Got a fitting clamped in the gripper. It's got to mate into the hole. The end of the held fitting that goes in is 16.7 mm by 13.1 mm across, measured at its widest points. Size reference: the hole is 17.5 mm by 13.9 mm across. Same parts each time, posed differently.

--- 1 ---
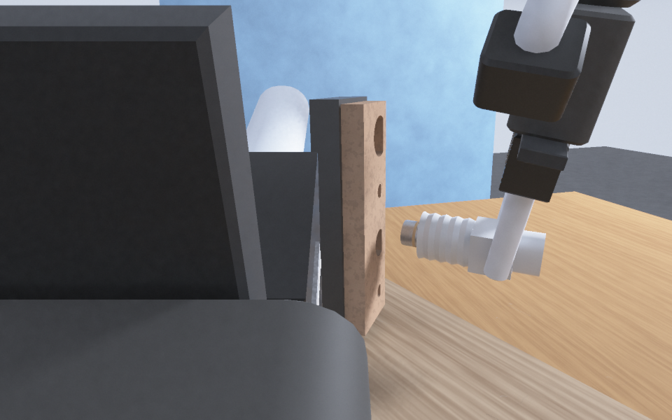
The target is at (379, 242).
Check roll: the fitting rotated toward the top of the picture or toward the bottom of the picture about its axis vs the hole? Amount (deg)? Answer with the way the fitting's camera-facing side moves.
12 degrees down

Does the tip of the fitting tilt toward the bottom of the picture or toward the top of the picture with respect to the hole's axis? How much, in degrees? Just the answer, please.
4 degrees up

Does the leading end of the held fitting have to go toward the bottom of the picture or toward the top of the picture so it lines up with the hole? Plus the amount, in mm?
8.2 mm down

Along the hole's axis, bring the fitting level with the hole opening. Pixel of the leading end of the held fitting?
(385, 230)

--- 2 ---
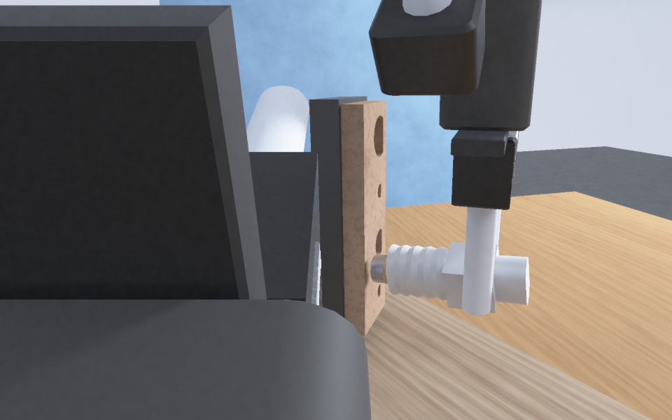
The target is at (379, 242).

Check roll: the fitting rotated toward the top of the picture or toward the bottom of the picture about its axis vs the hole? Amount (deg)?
22 degrees down

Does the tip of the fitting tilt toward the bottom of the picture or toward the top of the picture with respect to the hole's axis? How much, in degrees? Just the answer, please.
3 degrees down

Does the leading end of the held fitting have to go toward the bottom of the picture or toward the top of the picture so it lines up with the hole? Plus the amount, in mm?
15.8 mm up

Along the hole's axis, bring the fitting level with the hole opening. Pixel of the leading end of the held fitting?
(367, 267)

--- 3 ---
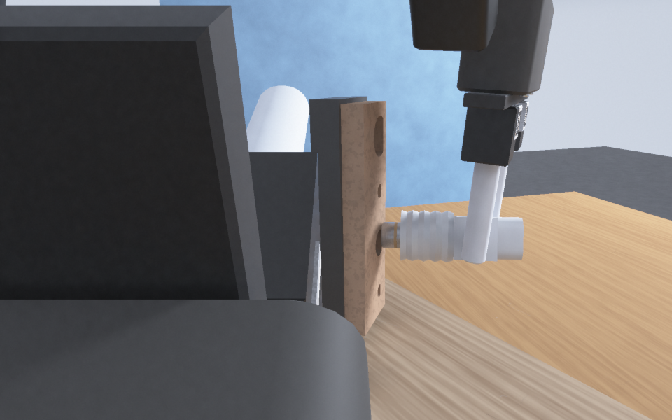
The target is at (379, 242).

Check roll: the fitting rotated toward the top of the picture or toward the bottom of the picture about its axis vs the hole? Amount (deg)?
16 degrees up

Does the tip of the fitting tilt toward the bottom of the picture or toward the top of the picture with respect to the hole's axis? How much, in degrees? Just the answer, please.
4 degrees down

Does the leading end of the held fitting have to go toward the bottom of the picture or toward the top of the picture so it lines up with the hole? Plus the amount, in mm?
5.1 mm down

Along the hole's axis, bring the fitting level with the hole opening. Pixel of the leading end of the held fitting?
(380, 234)

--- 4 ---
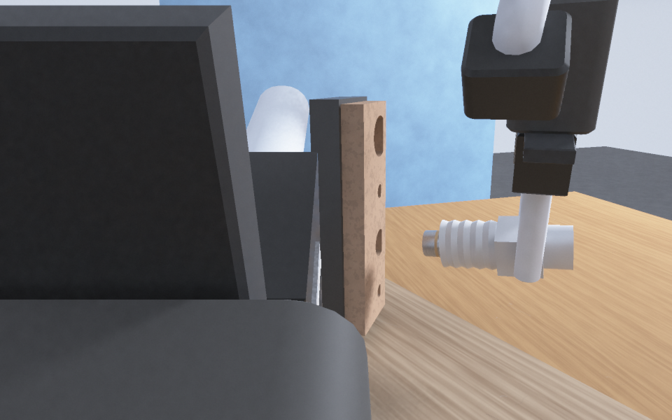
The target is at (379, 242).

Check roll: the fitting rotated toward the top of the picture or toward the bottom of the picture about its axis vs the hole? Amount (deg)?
20 degrees down

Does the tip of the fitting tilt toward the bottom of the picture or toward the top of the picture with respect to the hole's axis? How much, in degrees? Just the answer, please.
4 degrees down

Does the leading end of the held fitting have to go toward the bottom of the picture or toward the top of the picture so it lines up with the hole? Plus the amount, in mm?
2.8 mm down

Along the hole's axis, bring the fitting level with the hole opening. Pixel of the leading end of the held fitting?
(383, 238)

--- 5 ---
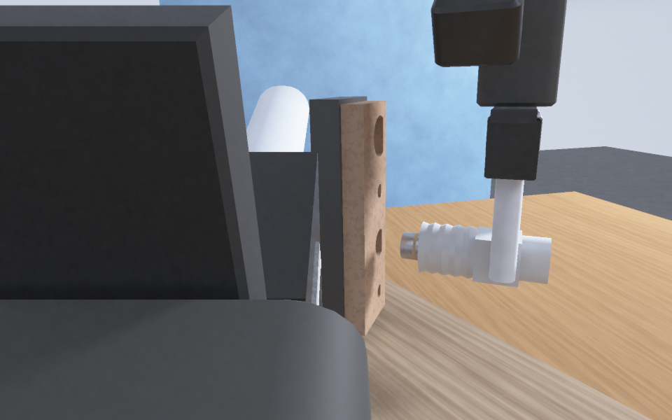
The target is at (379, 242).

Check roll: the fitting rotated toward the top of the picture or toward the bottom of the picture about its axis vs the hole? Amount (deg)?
0 degrees

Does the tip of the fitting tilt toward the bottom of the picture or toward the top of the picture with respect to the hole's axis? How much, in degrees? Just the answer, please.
0 degrees

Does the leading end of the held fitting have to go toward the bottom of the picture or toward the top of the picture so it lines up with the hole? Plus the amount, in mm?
0.0 mm

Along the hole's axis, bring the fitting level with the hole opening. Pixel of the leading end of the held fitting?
(379, 242)

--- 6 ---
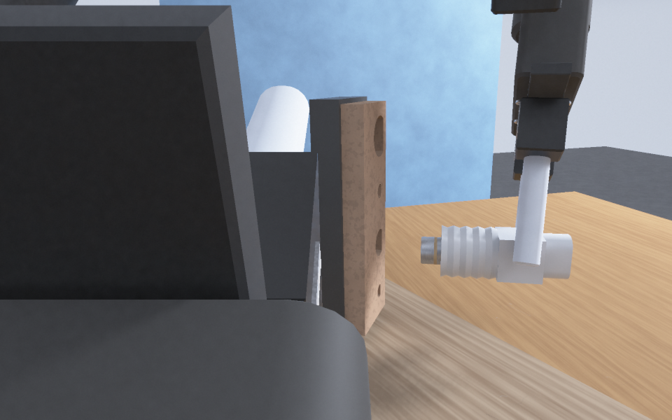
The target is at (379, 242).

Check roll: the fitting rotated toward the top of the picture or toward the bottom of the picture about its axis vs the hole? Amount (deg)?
0 degrees

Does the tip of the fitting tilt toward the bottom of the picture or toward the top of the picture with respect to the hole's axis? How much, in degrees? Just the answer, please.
4 degrees down

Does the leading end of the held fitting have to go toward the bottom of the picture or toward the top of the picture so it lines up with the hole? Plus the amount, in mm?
1.8 mm up

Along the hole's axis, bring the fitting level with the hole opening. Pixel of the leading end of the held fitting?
(379, 245)

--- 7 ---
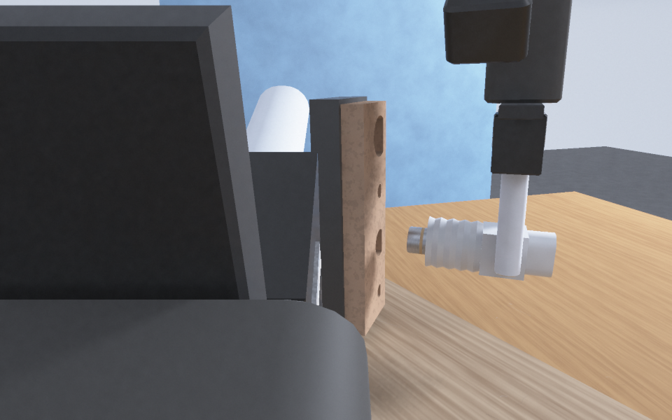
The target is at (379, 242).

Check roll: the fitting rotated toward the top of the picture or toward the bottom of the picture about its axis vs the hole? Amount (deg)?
0 degrees

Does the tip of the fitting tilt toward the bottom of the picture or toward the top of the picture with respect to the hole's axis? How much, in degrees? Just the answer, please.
0 degrees

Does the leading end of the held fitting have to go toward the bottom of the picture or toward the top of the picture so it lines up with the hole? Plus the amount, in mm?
3.9 mm down

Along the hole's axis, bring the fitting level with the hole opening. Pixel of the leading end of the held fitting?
(381, 236)

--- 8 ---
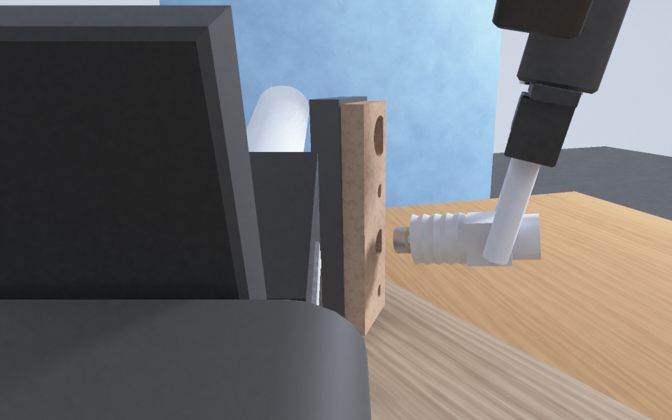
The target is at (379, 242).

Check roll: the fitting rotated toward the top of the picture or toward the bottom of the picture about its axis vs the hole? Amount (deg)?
0 degrees

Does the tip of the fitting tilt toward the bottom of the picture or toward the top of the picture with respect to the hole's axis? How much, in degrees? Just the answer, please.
7 degrees down

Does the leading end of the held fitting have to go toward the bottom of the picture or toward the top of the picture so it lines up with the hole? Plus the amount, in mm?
2.5 mm down

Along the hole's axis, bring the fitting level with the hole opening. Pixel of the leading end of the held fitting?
(380, 238)
